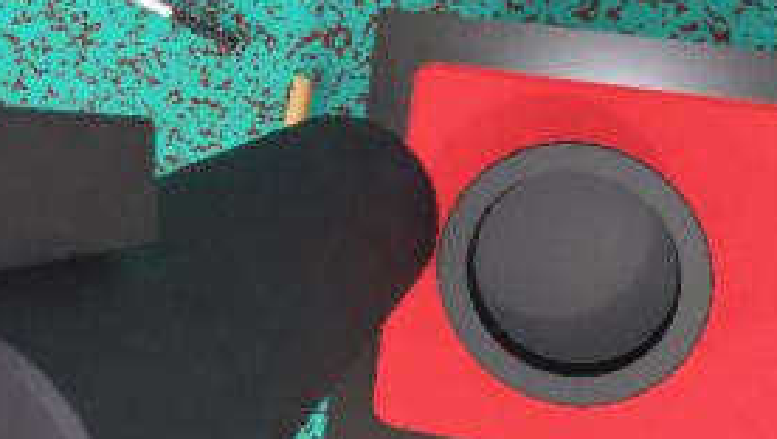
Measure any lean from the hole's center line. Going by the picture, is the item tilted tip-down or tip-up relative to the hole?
tip-up
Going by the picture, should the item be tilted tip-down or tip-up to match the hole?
tip-down
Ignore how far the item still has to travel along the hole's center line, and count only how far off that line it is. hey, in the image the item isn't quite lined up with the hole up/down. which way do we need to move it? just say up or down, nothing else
down
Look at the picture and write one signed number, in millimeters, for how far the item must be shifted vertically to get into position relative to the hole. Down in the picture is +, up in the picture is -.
+6.9 mm
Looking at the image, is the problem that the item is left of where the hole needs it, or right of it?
It's left of it.
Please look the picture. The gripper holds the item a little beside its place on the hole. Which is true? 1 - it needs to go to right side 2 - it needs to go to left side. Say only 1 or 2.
1
